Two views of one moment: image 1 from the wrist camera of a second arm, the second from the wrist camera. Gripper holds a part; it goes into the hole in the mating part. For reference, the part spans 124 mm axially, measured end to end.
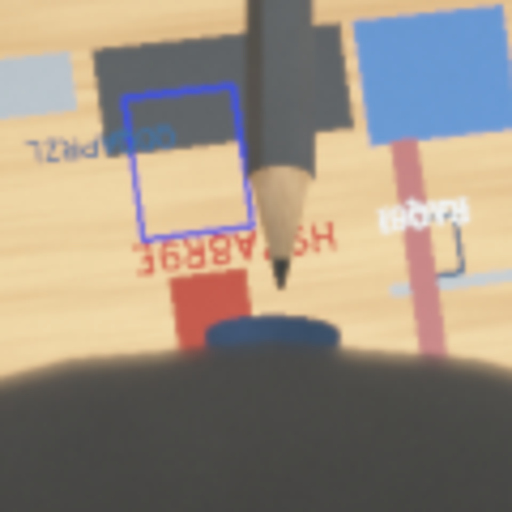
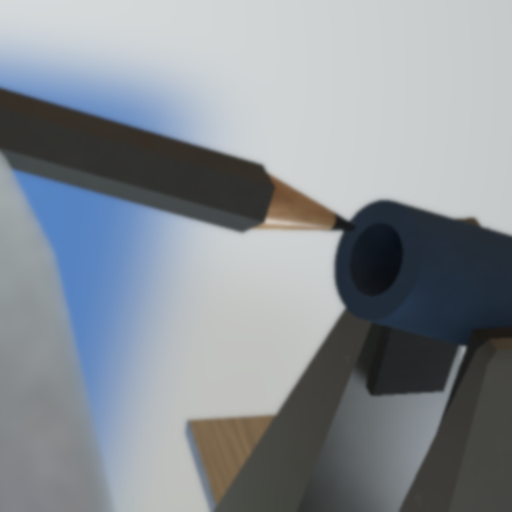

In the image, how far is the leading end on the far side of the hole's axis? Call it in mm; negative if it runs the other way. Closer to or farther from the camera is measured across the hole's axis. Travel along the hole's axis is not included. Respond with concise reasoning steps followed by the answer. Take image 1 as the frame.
Image 1: leading end at [280, 289], hole at [273, 333]
Image 2: leading end at [353, 227], hole at [375, 259]
Let g be the gap along the axis, d the offset away from image 1's camera, and s the offset to the right in image 1
s ≈ 0.9 mm
In image 1 it looks 5.3 mm out along the axis: 0.96 g - 0.27 d = 5.3
In image 2 it looks -3.1 mm across the axis (down is positive): -0.83 d + 0.56 s = -3.1
Solving: g = 6.7 mm, d = 4.3 mm
=> +4.3

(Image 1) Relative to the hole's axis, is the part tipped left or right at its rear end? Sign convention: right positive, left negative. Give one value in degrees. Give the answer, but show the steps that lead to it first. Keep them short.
Leading end at [280, 289]
30 mm back along its center line: [280, 62]
If it were straight, that would be at [280, 62]
The difference has a component of 0.0 px left
At about 7.92 px/mm, that's 0.0 / 7.92 = 0.0 mm
Its rear end leans asin(0.0 / 30) = 0° that way
=> 0

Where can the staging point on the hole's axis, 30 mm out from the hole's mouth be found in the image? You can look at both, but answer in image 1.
[273, 96]

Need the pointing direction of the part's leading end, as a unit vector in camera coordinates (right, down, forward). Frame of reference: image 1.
[0.00, 0.96, -0.28]

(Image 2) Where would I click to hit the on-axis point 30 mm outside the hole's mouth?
[168, 201]

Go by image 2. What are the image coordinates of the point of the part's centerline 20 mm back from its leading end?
[211, 187]

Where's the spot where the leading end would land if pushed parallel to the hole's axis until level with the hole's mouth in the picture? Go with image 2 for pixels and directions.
[398, 240]

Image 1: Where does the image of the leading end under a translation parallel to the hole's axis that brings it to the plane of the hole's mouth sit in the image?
[280, 342]

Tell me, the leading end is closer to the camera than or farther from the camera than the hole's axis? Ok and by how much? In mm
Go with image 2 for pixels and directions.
3.1 mm closer
